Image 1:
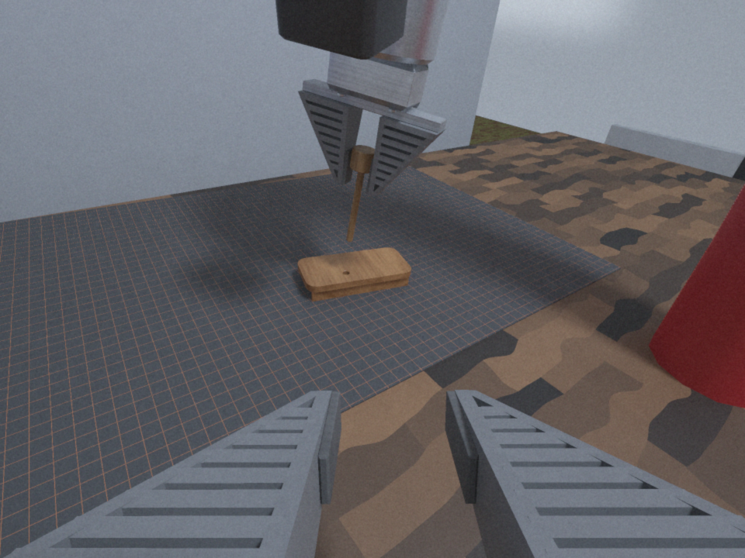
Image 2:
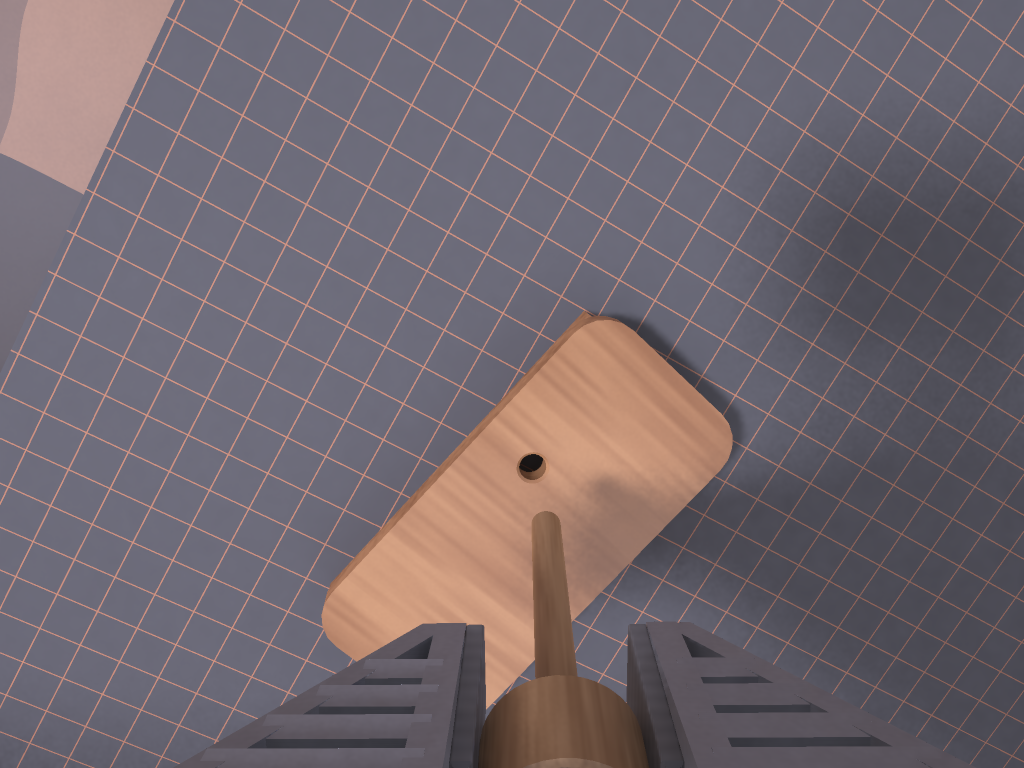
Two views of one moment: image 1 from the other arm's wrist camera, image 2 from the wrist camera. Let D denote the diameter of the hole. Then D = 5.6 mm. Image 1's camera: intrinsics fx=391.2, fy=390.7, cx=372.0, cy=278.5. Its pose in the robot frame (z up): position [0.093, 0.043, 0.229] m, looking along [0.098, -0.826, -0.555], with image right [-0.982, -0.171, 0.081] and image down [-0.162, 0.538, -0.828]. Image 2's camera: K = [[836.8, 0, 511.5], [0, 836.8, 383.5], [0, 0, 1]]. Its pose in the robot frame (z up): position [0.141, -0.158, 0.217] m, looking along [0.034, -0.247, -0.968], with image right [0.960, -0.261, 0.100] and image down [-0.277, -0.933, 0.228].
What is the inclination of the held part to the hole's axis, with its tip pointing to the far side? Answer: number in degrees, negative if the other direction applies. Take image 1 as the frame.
3

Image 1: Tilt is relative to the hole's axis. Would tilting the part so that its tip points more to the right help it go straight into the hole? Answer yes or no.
yes

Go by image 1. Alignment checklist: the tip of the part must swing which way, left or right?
right

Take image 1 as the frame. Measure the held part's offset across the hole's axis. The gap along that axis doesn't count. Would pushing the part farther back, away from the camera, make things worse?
No

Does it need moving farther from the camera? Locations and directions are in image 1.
Yes.

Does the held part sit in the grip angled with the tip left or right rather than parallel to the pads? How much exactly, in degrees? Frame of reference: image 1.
0 degrees
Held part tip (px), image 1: (349, 240)
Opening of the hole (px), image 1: (346, 272)
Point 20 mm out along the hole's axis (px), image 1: (347, 251)
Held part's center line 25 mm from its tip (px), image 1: (354, 211)
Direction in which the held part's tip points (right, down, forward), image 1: [-0.18, 0.79, 0.58]
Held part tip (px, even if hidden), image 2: (545, 523)
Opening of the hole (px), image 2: (533, 467)
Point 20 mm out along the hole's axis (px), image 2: (546, 503)
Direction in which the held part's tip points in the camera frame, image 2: [0.01, -0.23, 0.97]
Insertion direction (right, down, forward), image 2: [-0.10, -0.23, 0.97]
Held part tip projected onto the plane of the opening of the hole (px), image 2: (525, 465)
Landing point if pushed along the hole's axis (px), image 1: (347, 273)
